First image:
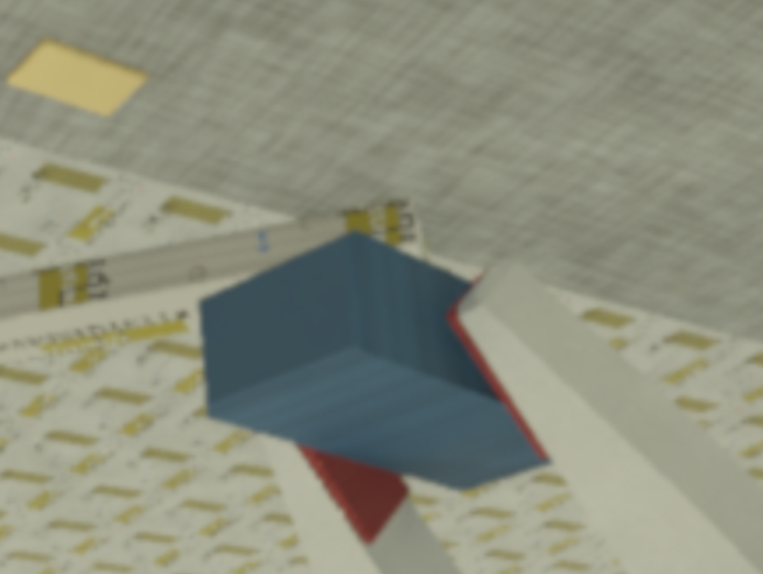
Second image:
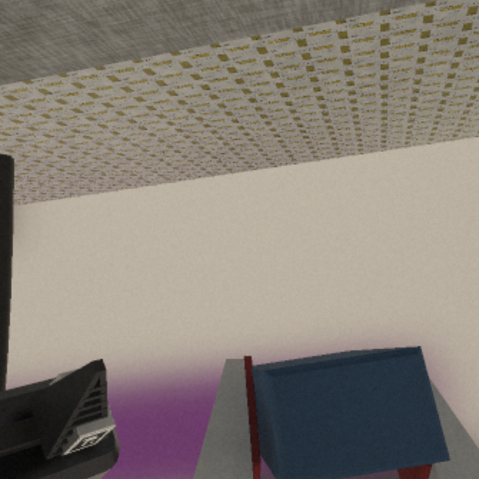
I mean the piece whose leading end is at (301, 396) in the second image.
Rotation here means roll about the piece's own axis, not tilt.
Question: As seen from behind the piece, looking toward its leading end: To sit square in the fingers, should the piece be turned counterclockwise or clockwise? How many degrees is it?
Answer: 7.9 deg clockwise

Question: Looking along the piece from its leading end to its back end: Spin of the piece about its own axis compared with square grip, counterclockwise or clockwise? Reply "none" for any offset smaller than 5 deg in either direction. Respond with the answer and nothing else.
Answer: Clockwise

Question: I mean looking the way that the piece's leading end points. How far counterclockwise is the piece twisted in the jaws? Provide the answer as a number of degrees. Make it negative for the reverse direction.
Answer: +7.9

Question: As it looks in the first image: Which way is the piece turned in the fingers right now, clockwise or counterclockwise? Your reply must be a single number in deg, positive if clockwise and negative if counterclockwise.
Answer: +7.9
